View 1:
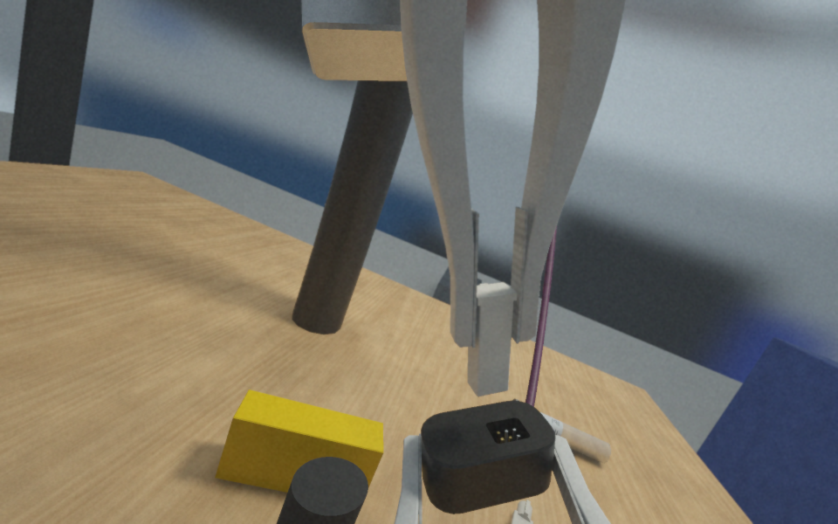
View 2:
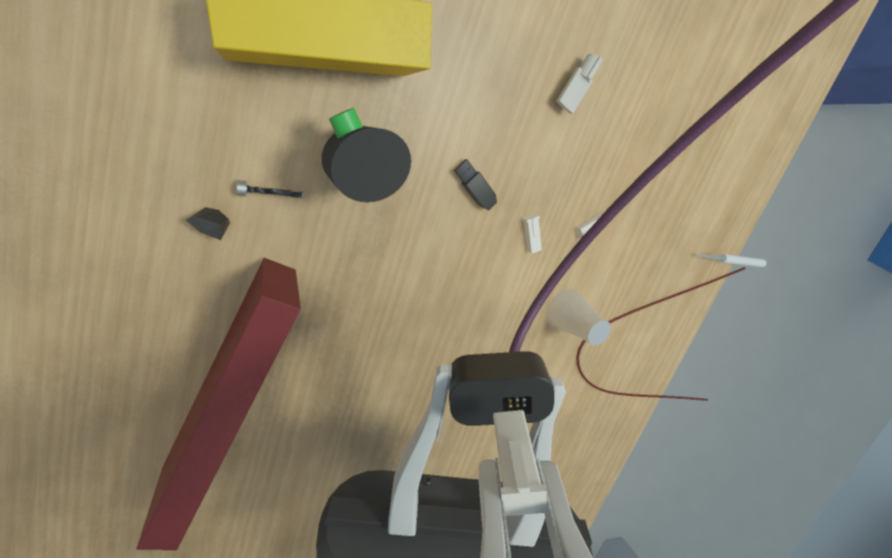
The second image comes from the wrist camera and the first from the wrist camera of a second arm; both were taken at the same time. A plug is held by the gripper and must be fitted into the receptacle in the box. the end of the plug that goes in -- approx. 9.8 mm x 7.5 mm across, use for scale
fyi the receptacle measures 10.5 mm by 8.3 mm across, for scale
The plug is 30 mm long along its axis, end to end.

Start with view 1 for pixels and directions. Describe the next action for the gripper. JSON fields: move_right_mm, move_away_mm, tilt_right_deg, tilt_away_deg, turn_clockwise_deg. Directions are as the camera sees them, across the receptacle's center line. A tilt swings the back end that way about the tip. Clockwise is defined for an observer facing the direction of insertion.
{"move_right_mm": 6.3, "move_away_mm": -2.4, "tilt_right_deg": 0, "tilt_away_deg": 0, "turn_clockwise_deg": 3}

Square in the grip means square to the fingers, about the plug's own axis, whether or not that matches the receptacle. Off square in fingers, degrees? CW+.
-8°

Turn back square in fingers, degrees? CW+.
+8°
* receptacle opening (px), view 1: [507, 430]
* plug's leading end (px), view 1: [487, 386]
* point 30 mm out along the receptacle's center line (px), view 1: [513, 336]
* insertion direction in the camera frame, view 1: [0.02, 0.95, 0.30]
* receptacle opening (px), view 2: [517, 405]
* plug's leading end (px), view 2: [508, 420]
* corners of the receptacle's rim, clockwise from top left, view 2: [502, 397], [532, 395], [532, 414], [502, 415]
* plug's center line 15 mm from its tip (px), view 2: [515, 457]
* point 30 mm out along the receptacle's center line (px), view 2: [533, 477]
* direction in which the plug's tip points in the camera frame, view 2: [0.01, -0.39, 0.92]
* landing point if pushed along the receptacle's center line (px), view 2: [504, 395]
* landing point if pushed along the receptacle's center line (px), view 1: [485, 421]
